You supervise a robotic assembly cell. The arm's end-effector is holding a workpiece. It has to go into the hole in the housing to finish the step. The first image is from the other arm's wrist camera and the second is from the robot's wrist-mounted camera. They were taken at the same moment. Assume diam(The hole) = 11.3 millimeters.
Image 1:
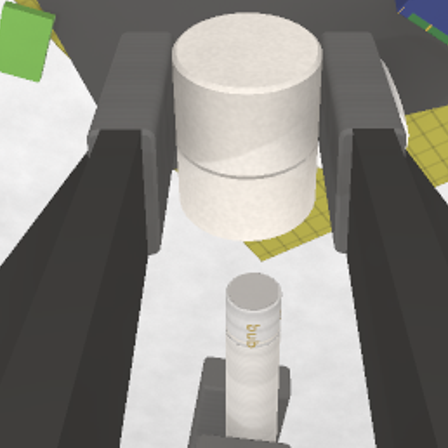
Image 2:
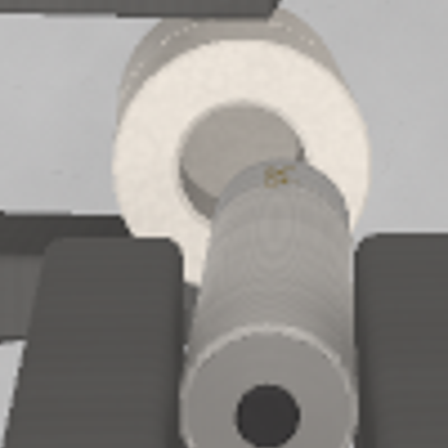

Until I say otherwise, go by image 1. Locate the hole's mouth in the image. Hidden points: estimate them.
(247, 194)
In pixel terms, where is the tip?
(253, 290)
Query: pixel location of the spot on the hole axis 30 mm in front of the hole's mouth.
(247, 316)
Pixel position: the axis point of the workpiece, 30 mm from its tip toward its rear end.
(251, 403)
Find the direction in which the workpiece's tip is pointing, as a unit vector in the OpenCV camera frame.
[0.02, -0.90, -0.44]
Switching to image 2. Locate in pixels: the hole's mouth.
(243, 169)
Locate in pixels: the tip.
(281, 224)
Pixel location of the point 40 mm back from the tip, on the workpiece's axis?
(269, 390)
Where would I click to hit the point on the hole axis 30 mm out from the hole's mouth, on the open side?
(259, 254)
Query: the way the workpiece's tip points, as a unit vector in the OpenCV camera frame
[0.00, -0.25, 0.97]
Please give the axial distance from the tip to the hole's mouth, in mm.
25.1 mm
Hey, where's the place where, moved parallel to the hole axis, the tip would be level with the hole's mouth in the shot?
(265, 156)
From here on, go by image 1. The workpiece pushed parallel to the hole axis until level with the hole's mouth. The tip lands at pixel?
(254, 186)
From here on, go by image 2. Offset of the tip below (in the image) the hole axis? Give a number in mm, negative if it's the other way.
-1.1
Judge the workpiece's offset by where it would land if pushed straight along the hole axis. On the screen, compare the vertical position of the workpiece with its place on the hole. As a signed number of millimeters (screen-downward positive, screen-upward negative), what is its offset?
-1.1 mm
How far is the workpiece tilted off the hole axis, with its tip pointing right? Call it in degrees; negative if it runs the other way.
4
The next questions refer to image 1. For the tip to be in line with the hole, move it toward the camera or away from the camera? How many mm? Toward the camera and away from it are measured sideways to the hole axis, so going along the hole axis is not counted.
Toward, 1.9 mm
